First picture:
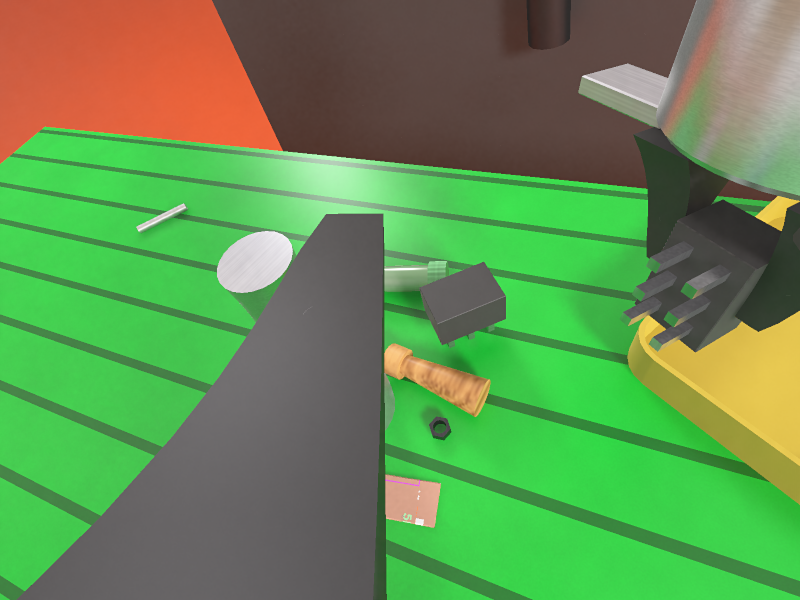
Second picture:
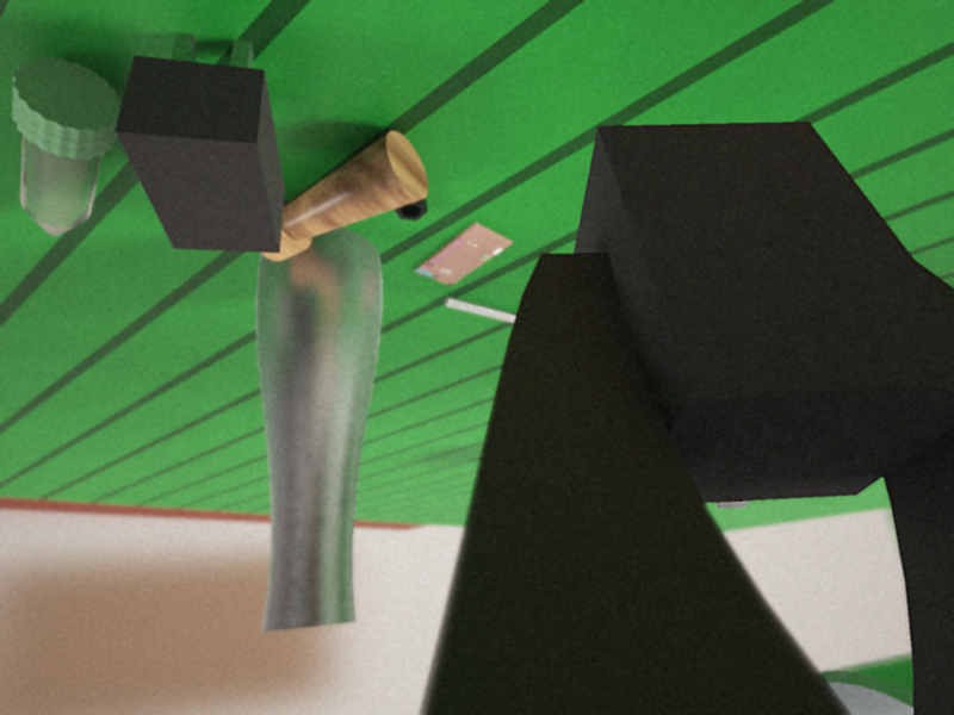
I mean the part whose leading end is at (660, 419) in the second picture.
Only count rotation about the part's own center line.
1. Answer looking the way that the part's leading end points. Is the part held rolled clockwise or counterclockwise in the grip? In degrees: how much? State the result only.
Counterclockwise, 2 degrees

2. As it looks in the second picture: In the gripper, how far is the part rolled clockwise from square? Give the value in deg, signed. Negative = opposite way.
-2

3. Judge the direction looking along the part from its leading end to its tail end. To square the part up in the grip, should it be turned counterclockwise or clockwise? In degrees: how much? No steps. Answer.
Counterclockwise, 2 degrees

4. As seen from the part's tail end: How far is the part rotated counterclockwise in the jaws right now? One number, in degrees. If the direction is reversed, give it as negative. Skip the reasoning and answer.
2
